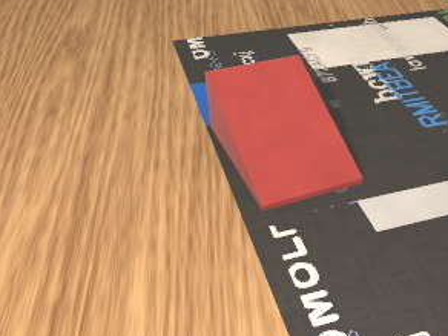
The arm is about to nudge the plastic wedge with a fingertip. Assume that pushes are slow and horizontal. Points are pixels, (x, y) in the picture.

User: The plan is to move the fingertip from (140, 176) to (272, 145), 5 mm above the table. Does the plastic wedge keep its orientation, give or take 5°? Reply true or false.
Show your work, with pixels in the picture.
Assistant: In the picture, it goes mostly right.
The center of mass is at (274, 124). Projected to the push's height, it's at (274, 134).
The push's line passes below the center of mass.
Pushing right, below the center of mass, turns it counterclockwise.
Answer: false
